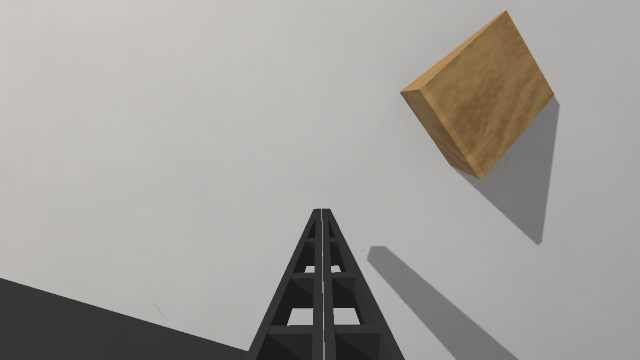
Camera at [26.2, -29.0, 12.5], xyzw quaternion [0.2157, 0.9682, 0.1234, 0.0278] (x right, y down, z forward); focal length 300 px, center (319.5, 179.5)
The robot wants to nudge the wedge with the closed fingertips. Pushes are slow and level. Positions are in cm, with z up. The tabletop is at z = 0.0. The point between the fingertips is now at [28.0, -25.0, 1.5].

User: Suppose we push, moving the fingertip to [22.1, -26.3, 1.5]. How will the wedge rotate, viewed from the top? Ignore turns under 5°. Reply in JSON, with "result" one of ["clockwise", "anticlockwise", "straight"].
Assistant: {"result": "straight"}

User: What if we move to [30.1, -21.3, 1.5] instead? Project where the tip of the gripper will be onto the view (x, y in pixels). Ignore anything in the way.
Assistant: [314, 311]
